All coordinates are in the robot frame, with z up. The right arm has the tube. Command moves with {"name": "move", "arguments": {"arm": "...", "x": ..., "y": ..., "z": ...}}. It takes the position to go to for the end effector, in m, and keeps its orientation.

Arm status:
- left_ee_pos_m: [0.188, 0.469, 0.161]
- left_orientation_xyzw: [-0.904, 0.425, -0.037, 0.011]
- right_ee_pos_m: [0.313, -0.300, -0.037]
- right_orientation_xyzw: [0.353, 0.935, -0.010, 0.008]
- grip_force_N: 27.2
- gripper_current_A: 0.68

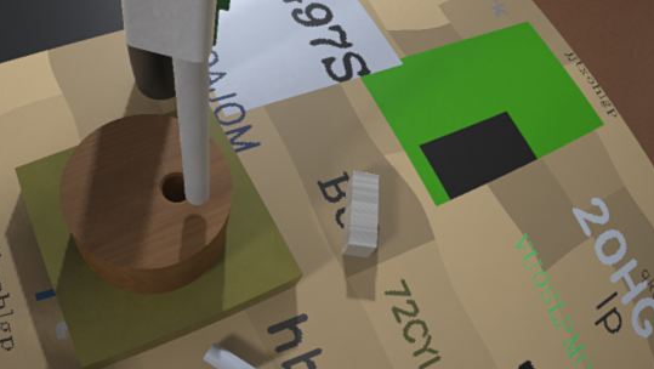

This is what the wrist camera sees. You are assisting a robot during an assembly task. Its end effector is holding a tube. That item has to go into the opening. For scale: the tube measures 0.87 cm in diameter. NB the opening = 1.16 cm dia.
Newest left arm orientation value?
[-0.904, 0.425, -0.037, 0.011]

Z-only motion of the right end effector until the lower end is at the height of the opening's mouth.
{"name": "move", "arguments": {"arm": "right", "x": 0.313, "y": -0.300, "z": -0.042}}
